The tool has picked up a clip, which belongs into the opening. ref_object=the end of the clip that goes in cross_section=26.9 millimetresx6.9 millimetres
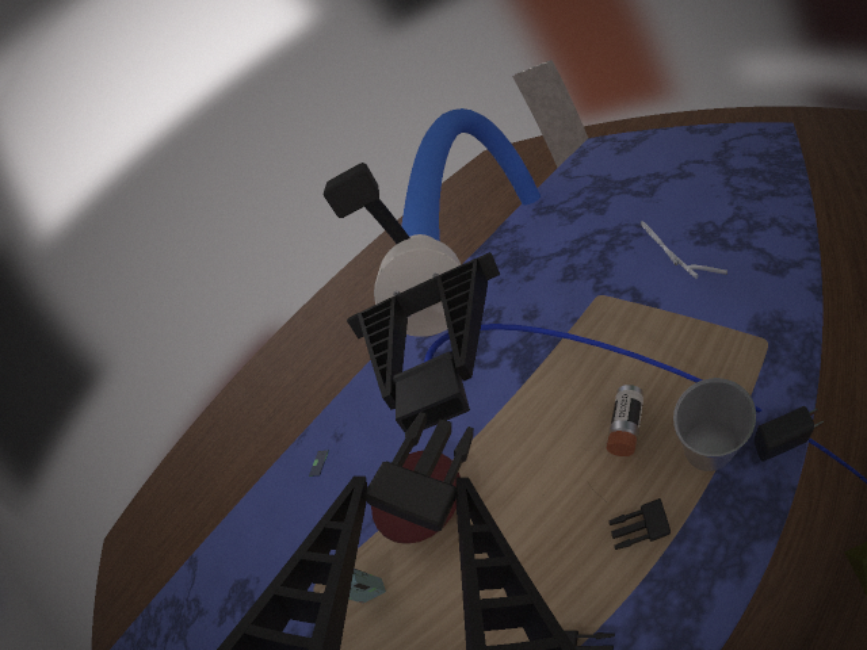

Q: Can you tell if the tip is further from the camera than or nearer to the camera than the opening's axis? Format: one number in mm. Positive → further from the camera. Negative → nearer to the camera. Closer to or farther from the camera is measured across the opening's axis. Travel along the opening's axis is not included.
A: -1.9

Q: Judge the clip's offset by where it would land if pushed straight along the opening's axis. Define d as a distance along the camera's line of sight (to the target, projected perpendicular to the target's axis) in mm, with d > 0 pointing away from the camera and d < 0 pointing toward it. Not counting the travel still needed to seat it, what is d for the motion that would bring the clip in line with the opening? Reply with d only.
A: 1.9

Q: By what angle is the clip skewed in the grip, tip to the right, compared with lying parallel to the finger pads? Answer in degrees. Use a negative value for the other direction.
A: +23

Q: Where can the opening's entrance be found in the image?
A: (432, 415)

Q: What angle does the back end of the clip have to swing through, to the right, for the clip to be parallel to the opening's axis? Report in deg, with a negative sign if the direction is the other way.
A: +29

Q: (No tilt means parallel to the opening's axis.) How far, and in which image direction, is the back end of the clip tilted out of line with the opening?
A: 29° to the left

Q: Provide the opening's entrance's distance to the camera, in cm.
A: 16.1 cm

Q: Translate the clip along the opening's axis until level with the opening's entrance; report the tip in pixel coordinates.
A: (444, 410)

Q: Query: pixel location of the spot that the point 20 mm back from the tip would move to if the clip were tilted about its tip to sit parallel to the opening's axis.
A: (452, 458)

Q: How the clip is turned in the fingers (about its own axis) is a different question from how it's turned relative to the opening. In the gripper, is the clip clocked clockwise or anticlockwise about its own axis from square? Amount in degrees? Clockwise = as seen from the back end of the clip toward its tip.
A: 2° anticlockwise

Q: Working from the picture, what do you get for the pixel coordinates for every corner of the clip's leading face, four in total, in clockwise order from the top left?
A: (420, 411), (474, 428), (473, 437), (420, 420)

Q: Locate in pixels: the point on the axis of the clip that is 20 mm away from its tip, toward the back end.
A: (427, 462)

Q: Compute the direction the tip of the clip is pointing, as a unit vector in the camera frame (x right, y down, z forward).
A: [0.39, -0.58, 0.71]

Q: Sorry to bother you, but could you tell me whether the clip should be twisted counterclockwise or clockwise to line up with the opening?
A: Counterclockwise

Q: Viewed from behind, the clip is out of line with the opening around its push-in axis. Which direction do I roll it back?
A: Counterclockwise

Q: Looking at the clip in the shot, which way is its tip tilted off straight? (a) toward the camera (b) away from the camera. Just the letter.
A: a
